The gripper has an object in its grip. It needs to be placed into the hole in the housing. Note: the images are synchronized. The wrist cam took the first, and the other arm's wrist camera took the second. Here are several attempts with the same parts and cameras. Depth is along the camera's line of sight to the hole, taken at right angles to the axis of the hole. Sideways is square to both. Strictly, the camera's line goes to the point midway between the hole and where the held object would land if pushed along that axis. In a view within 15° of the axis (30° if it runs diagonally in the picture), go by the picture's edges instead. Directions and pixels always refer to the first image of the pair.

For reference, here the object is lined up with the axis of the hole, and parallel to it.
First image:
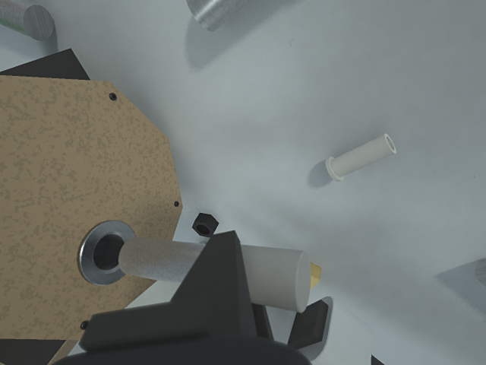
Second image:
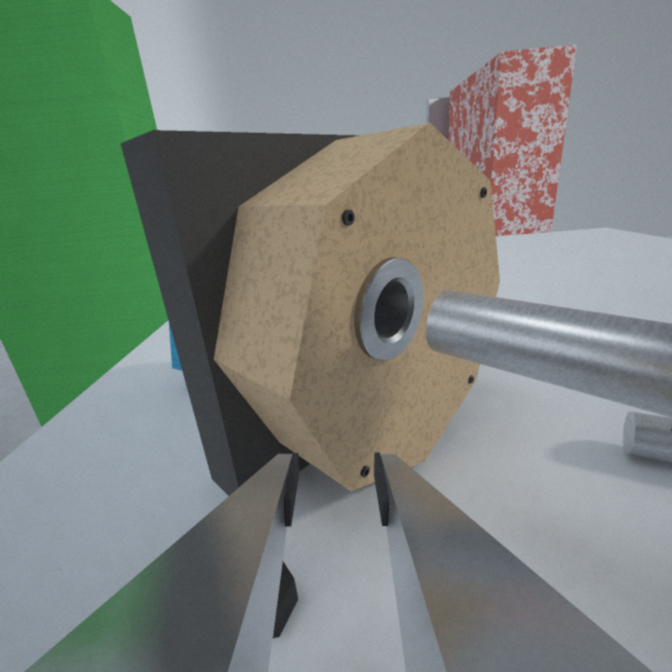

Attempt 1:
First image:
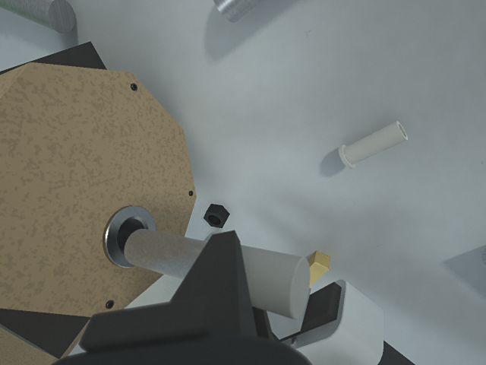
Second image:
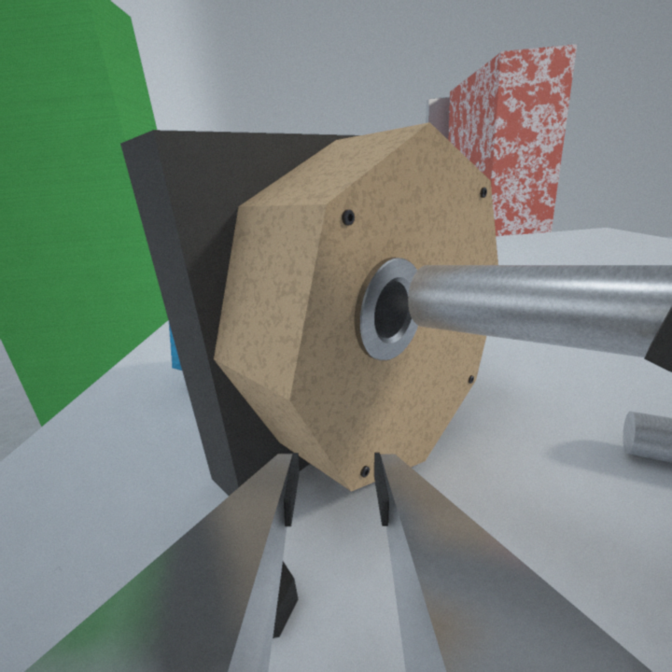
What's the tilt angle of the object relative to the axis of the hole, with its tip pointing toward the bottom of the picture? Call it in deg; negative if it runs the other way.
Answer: -5

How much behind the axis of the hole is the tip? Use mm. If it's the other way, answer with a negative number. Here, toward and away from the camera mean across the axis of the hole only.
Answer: -4.1
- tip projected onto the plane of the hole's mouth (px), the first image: (125, 244)

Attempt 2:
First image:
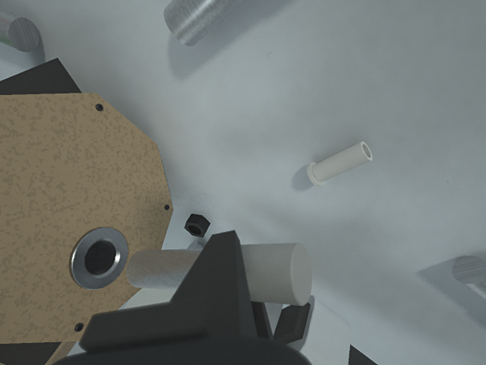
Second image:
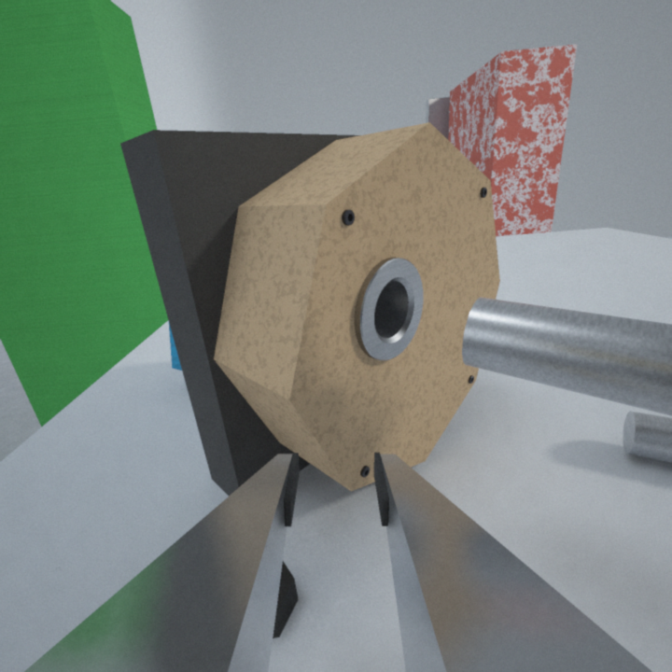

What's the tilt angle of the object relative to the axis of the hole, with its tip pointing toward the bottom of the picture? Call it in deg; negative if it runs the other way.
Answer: 5

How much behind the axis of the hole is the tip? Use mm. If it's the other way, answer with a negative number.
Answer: 2.9
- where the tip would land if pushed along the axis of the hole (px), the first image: (106, 262)

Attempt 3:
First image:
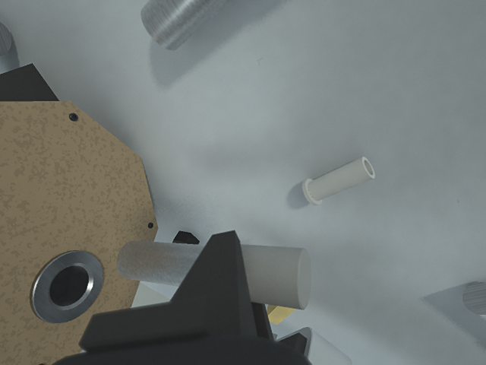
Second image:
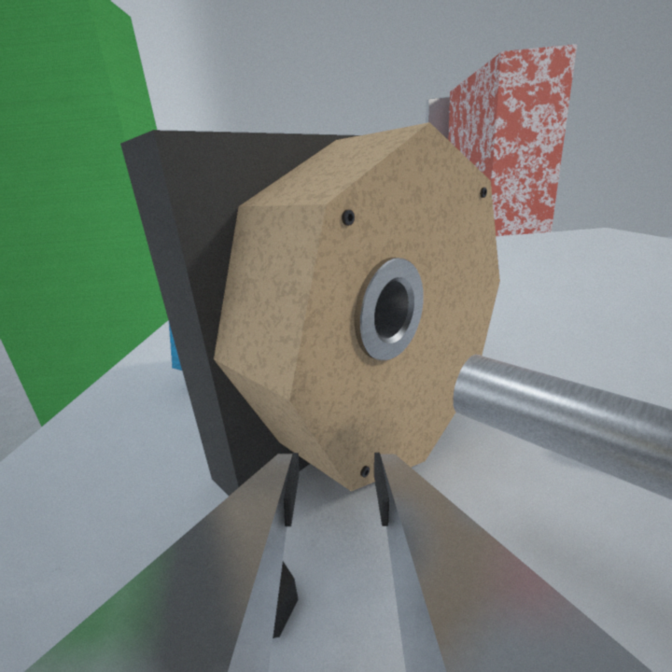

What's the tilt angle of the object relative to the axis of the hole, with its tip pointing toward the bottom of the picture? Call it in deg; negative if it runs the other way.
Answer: 1

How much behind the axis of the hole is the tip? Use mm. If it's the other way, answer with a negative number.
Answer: 7.6
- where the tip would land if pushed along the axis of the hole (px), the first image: (98, 254)
